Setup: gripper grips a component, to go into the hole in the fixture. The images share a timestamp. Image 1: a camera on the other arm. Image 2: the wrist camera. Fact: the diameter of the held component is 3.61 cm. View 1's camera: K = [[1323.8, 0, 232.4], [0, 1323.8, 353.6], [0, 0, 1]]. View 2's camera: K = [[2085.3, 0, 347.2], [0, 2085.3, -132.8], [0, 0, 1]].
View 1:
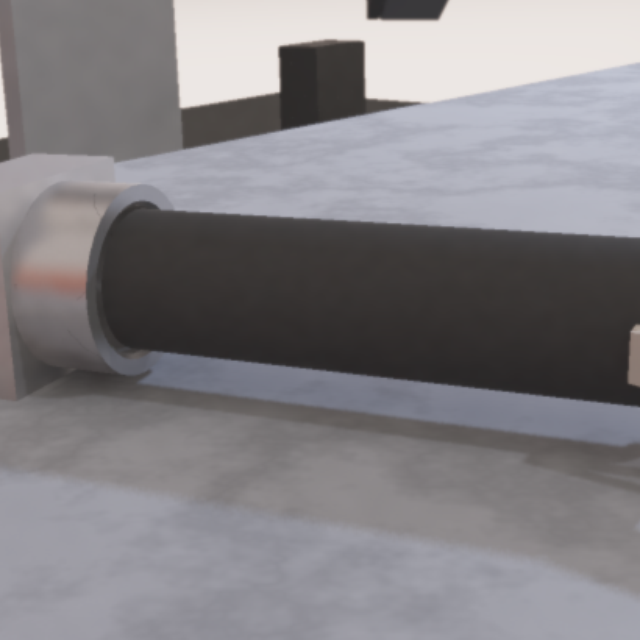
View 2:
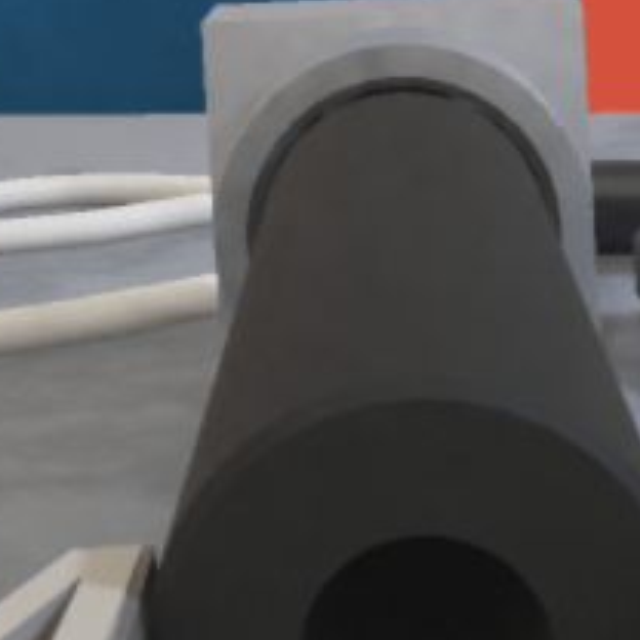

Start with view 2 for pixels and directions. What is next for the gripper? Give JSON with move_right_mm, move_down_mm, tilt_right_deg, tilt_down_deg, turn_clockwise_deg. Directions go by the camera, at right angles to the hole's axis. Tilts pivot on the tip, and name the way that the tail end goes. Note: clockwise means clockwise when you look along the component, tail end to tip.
{"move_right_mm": 0.0, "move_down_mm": 0.4, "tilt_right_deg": 0, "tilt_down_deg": 0, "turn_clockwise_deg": 0}
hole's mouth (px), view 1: [139, 280]
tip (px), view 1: [140, 279]
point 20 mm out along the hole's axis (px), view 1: [207, 286]
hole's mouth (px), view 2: [403, 233]
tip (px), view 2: [404, 231]
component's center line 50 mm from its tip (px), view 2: [409, 325]
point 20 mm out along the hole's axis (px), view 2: [405, 267]
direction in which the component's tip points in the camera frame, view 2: [0.02, -0.02, 1.00]
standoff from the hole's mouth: 0.2 mm
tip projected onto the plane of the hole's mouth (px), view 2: [404, 231]
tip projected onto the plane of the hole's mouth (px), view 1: [139, 278]
